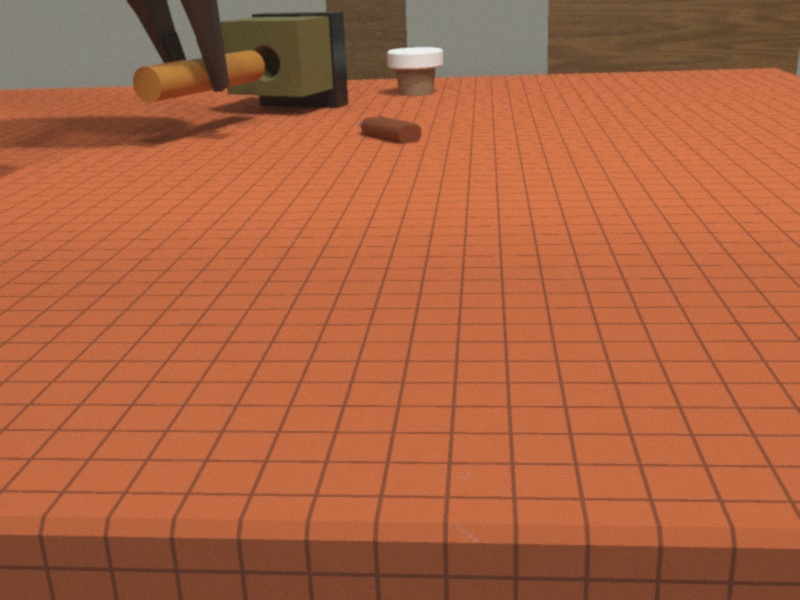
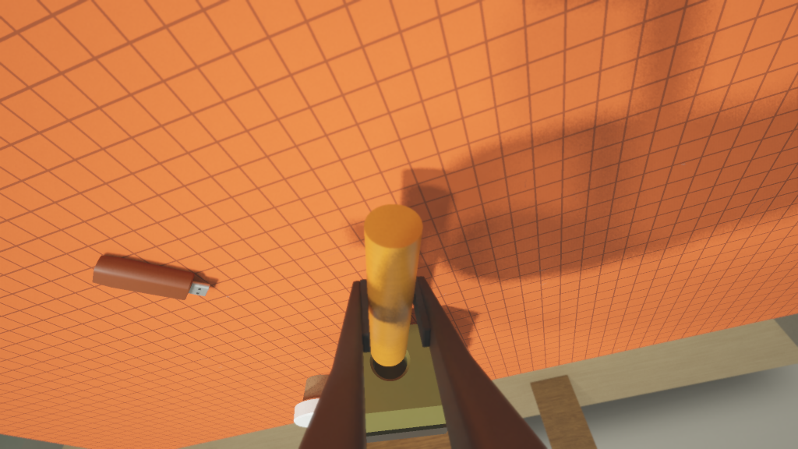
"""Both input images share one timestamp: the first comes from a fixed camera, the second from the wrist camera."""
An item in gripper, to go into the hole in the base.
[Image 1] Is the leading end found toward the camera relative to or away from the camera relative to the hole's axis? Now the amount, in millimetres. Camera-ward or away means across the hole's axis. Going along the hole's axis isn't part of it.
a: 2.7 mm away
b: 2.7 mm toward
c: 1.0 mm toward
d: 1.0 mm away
c
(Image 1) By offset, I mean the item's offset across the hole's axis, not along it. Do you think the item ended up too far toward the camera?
Yes
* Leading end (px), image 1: [251, 66]
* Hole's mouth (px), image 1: [265, 63]
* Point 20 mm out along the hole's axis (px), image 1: [244, 67]
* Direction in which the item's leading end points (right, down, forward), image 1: [0.43, -0.32, 0.85]
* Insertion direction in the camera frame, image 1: [0.42, -0.33, 0.84]
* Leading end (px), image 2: [388, 348]
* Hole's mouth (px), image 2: [390, 360]
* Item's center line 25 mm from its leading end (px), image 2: [389, 322]
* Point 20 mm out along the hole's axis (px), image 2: [391, 342]
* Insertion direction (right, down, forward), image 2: [-0.04, 0.67, 0.74]
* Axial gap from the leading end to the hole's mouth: 14.6 mm
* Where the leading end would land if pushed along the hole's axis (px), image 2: [388, 360]
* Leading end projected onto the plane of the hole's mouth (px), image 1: [266, 63]
